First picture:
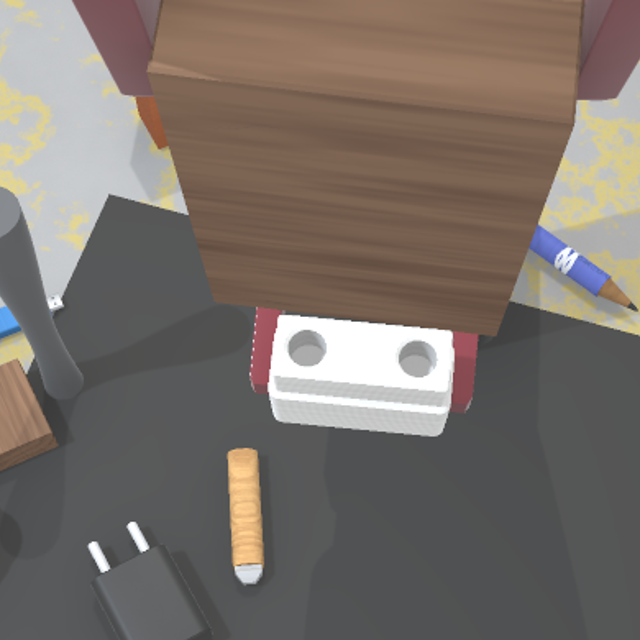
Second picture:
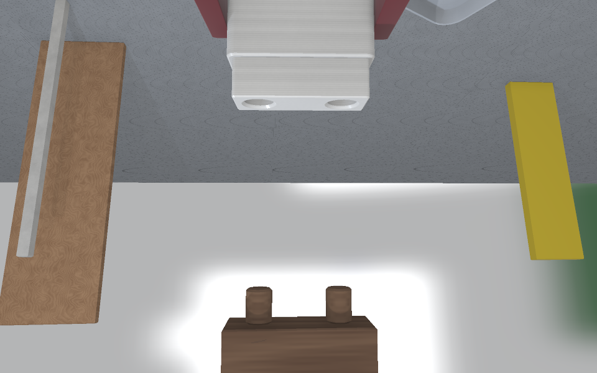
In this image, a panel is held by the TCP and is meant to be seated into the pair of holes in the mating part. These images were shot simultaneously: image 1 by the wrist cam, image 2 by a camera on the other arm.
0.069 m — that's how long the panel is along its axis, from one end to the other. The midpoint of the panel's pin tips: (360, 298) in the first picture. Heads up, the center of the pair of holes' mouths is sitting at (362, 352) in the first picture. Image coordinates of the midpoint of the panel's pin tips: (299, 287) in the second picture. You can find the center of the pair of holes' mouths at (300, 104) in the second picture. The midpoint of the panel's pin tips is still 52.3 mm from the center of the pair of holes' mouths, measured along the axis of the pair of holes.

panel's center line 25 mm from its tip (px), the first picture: (362, 227)
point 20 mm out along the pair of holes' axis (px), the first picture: (364, 316)
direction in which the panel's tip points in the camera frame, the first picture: [-0.03, 0.24, 0.97]
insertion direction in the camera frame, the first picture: [-0.03, 0.24, 0.97]
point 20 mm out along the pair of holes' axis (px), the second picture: (300, 174)
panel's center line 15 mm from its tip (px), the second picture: (299, 340)
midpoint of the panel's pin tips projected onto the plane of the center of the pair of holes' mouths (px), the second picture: (299, 113)
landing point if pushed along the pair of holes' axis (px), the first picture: (356, 398)
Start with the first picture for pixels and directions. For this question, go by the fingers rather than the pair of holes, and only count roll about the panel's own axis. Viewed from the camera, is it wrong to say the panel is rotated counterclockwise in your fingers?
Yes
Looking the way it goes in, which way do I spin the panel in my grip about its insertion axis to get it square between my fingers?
Counterclockwise
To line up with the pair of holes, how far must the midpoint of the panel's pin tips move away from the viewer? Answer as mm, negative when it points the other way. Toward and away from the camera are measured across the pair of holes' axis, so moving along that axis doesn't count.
10
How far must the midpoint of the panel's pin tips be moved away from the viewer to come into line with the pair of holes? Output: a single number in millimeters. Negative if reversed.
10
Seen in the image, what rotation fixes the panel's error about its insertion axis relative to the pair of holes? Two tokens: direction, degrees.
anticlockwise 2
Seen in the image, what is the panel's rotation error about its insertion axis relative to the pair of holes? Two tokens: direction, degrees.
clockwise 2
